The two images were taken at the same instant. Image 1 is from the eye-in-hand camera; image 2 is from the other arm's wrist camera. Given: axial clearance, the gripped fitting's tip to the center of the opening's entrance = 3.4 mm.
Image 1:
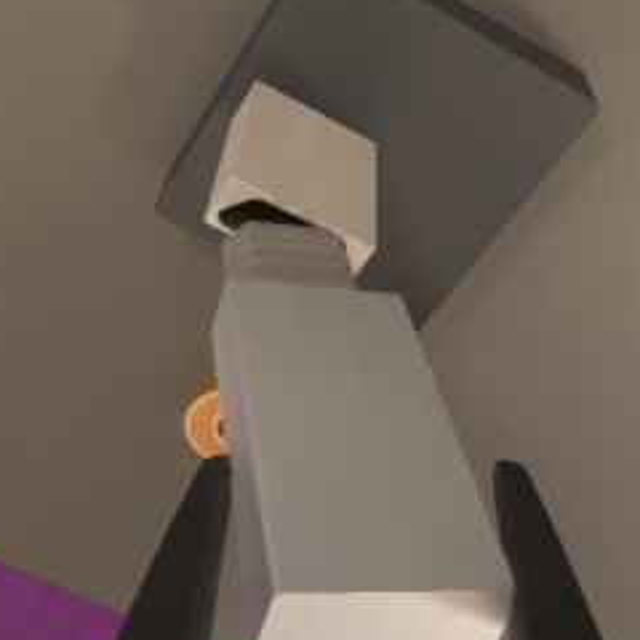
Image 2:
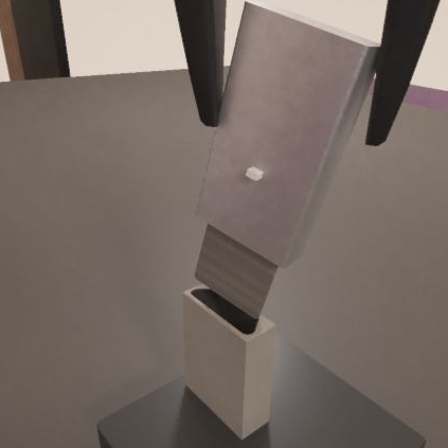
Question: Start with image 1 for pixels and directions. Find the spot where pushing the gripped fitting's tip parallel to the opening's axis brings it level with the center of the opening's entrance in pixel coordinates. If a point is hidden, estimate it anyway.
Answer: (289, 227)
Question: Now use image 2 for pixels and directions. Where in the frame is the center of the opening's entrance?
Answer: (227, 307)
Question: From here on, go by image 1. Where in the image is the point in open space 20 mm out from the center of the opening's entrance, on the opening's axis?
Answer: (281, 299)
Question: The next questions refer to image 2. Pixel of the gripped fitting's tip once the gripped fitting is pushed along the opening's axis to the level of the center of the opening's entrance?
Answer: (229, 303)
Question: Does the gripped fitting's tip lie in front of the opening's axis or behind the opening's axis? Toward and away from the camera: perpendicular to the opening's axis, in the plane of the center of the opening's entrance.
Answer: behind
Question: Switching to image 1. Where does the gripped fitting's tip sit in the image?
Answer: (287, 237)
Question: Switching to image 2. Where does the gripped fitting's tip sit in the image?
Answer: (229, 294)
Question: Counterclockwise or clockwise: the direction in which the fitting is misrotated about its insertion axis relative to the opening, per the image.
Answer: counterclockwise
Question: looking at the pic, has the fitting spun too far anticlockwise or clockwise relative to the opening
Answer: anticlockwise
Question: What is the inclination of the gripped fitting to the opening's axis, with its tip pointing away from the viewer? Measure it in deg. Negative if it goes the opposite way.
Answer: 5
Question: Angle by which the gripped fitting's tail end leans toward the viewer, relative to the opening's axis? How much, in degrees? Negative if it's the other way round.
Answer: 5
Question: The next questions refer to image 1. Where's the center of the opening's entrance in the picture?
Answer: (289, 236)
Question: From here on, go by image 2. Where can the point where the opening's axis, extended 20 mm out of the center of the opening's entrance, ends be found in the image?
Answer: (228, 254)
